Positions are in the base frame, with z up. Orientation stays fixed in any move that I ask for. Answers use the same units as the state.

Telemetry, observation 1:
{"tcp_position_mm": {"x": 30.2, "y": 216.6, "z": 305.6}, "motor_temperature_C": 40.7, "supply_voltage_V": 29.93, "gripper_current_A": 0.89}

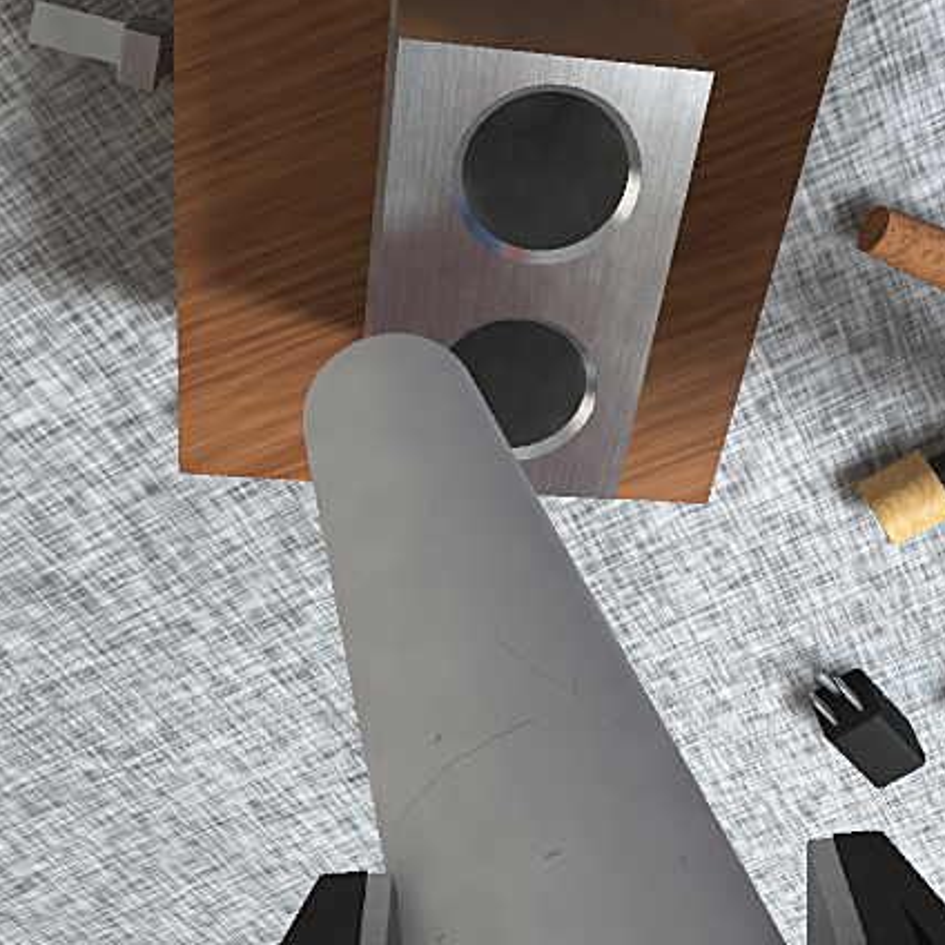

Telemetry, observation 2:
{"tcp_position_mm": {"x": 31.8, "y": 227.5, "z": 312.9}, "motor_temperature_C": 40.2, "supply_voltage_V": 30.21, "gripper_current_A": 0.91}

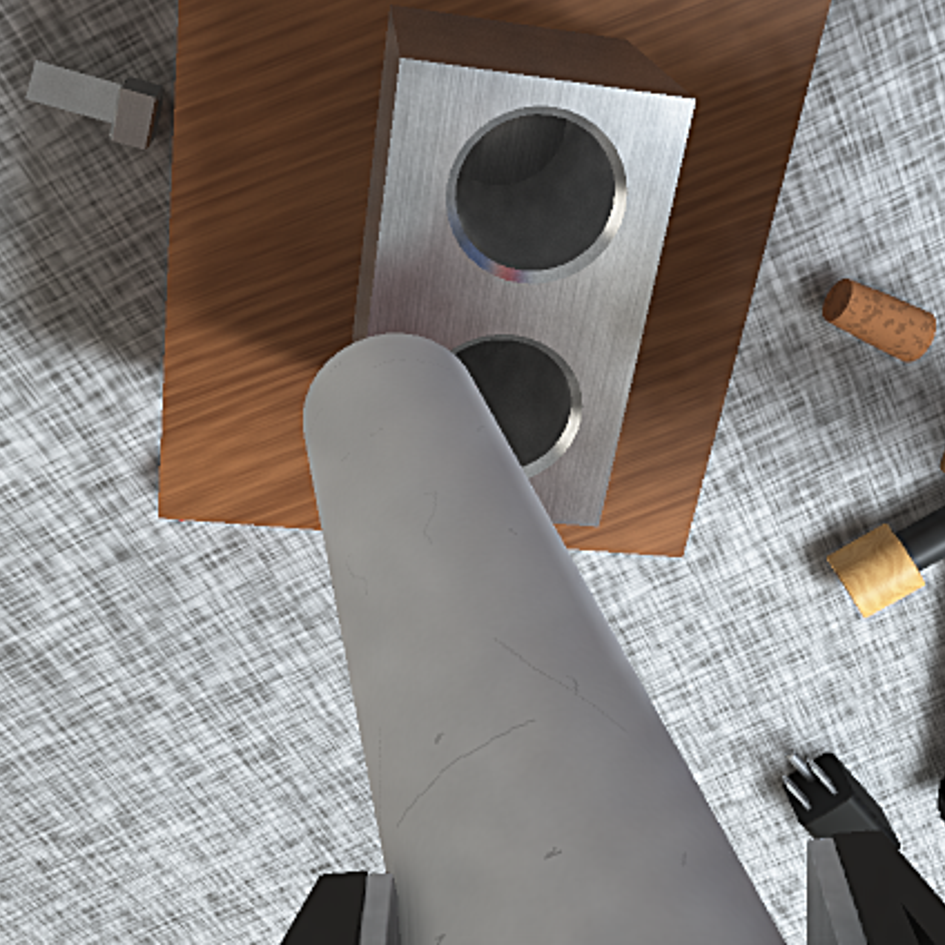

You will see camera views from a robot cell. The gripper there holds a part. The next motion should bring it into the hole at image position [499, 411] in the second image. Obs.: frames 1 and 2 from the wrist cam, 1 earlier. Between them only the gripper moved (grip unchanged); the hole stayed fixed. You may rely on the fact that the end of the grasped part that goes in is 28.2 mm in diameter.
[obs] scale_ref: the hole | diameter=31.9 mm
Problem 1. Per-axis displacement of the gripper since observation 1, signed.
{"x": 1.6, "y": 10.9, "z": 7.3}
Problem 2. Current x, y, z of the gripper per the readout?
{"x": 31.8, "y": 227.5, "z": 312.9}
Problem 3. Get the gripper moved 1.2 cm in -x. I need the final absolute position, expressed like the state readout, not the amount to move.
{"x": 19.8, "y": 227.5, "z": 312.9}
